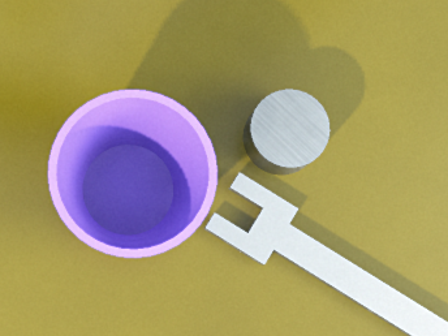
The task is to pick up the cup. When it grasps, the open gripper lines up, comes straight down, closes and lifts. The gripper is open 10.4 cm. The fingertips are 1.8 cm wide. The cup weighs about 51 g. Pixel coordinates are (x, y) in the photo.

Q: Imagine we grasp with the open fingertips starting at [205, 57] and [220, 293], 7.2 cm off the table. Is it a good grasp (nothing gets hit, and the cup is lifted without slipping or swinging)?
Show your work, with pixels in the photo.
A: Way in: clear.
The fingers overlap it by 0.3 cm from their tips.
They meet a corner or a slope.
That's too steep for friction to hold.
Answer: No
